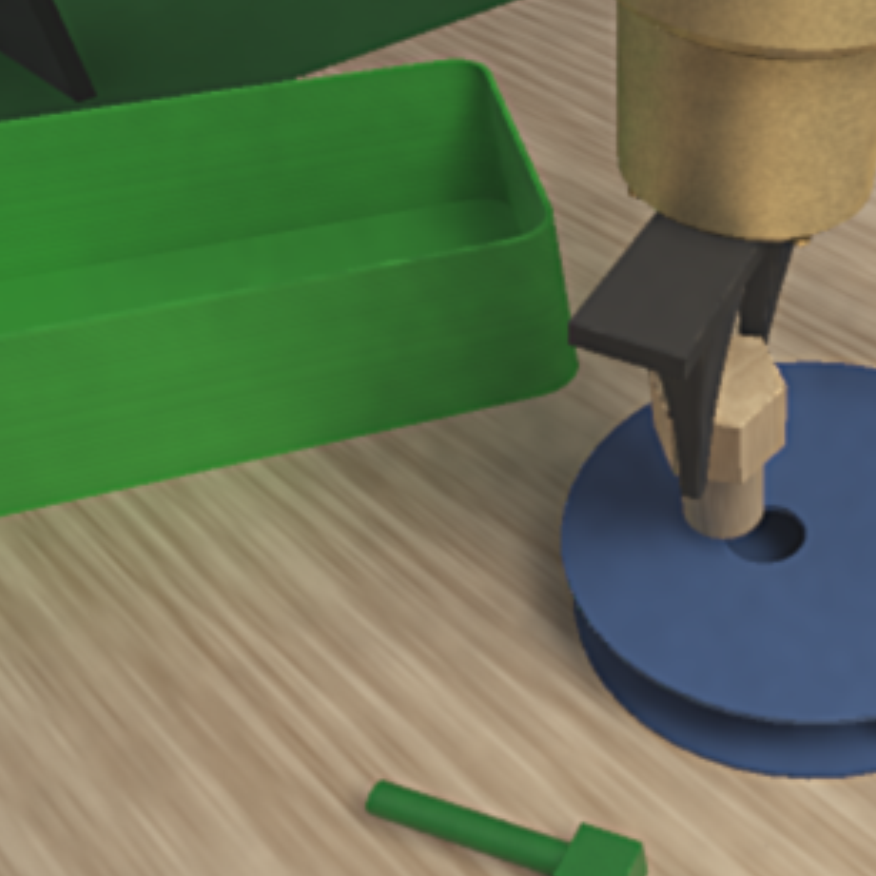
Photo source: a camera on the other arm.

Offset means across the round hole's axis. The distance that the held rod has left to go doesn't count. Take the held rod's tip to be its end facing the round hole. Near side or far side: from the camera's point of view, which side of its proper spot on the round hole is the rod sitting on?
Far side
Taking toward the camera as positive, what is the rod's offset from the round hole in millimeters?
-5.0 mm
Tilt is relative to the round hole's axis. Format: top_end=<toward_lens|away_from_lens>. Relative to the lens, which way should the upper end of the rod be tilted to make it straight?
top_end=away_from_lens
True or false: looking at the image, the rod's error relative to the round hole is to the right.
False
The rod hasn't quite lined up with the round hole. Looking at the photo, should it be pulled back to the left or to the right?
It should be pulled back to the right.
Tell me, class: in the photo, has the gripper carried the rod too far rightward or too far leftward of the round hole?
It has carried it too far leftward.
